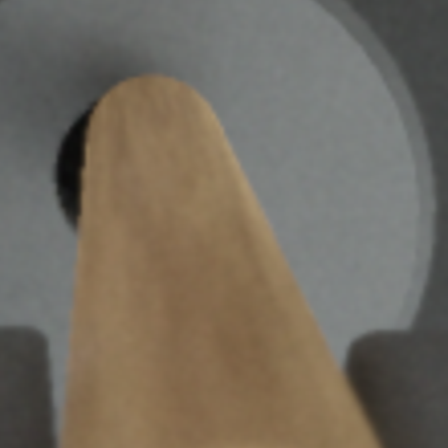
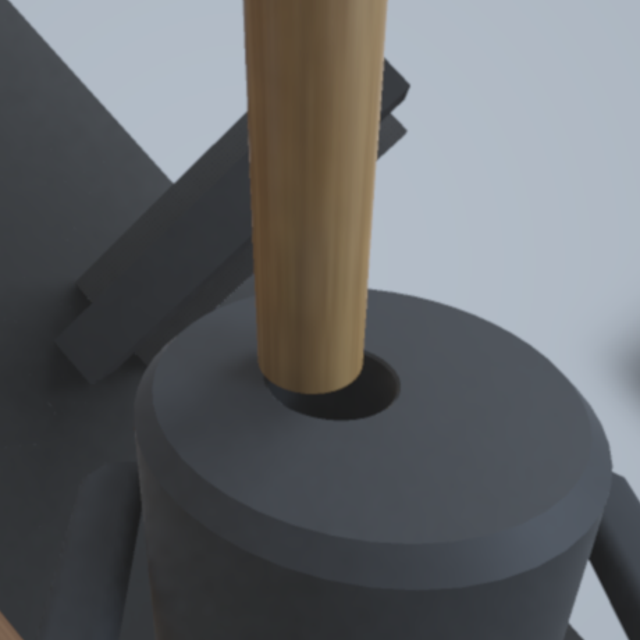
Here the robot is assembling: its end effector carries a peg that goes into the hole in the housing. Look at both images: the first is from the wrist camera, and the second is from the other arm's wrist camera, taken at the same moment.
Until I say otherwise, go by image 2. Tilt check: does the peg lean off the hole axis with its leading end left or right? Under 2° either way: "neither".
neither
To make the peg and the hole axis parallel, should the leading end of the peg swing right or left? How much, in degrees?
left, 1.3°
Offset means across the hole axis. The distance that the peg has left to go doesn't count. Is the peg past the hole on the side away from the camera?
Yes
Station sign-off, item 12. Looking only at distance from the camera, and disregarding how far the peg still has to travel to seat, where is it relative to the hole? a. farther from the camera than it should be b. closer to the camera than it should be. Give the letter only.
a
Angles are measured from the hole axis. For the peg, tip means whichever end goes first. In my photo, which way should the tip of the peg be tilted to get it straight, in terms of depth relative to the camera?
Toward the camera
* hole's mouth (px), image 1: (135,175)
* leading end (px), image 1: (154,142)
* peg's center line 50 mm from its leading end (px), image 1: (185,309)
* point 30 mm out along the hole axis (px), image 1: (205,261)
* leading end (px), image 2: (309,358)
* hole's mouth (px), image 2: (331,377)
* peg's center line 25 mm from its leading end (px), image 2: (313,94)
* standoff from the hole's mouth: 0.7 mm
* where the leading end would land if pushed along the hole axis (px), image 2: (309,364)
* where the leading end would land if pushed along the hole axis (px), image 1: (152,141)
